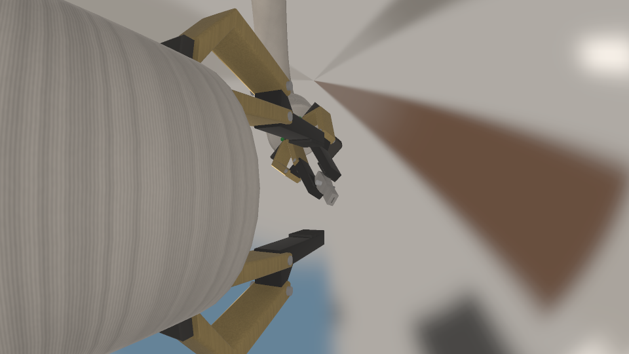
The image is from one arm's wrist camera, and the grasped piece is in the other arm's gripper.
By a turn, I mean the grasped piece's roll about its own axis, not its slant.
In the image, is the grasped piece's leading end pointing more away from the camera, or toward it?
Toward
